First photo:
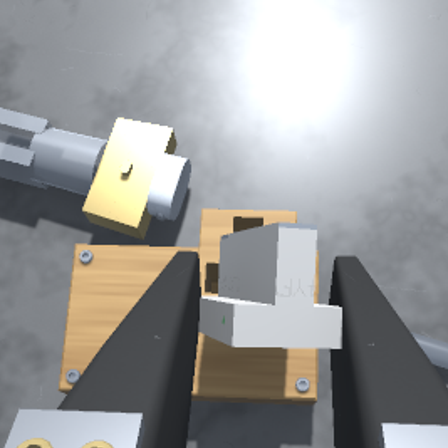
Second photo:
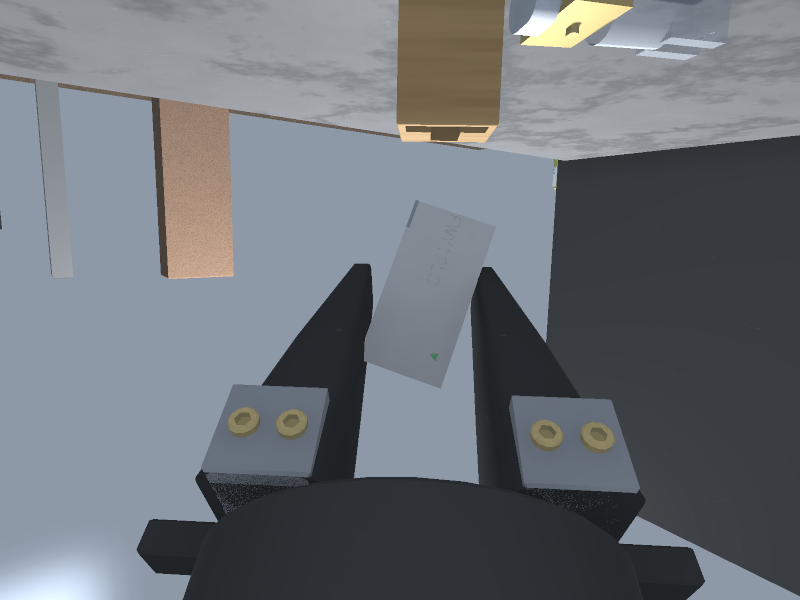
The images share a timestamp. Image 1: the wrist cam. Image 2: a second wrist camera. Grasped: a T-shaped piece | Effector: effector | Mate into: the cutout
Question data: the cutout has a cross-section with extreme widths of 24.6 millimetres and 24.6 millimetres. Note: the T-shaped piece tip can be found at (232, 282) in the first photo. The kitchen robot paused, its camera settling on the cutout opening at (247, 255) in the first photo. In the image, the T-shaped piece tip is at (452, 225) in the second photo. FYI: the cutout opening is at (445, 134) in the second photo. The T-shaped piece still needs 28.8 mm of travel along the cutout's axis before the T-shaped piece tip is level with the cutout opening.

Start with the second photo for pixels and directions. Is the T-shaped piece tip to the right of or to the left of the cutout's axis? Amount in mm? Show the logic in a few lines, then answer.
Tip at (452, 225), cutout at (445, 134)
Gap along the axis ≈ 28.8 mm
Pushed straight in, it lands at (455, 123)
Its miss has a component of 10.3 px to the right
Scale that way ≈ 3.33 px/mm
Offset = 10.3 / 3.33 = 3.1 mm
So: Right, 3.1 mm
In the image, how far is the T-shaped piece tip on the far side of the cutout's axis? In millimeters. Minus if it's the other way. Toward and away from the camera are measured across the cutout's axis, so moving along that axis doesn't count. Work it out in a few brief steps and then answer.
The second photo: tip at (452, 225), cutout at (445, 134)
The first photo: tip at (232, 282), cutout at (247, 255)
Let g be the gap along the axis, d the offset away from the second photo's camera, and s the offset to the right in the second photo
s ≈ 3.1 mm
In the second photo it looks 25.3 mm out along the axis: 0.98 g + 0.18 d = 25.3
In the first photo it looks -6.6 mm out along the axis: 0.33 g + 0.94 d + 0.06 s = -6.6
Solving: g = 29.0 mm, d = -17.4 mm
So: -17.4
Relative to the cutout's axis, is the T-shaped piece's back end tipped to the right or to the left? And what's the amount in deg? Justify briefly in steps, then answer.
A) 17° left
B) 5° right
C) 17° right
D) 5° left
Tip at (452, 225)
30 mm back along its center line: (418, 321)
If it were straight, that would be at (448, 326)
The difference has a component of 30.0 px to the left
At about 3.42 px/mm, that's 30.0 / 3.42 = 8.8 mm
Its back end leans asin(8.8 / 30) = 17° that way, so its tip points to the right
So: A
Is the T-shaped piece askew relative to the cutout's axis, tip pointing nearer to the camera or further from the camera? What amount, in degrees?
Further, 18°
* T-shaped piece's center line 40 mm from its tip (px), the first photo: (285, 285)
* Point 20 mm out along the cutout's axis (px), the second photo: (443, 198)
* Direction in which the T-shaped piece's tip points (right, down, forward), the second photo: [0.34, -0.93, 0.13]
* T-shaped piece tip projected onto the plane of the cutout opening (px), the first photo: (237, 310)
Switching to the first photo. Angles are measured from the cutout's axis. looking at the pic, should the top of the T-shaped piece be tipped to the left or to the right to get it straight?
left
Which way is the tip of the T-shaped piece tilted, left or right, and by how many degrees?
Left, 15 degrees
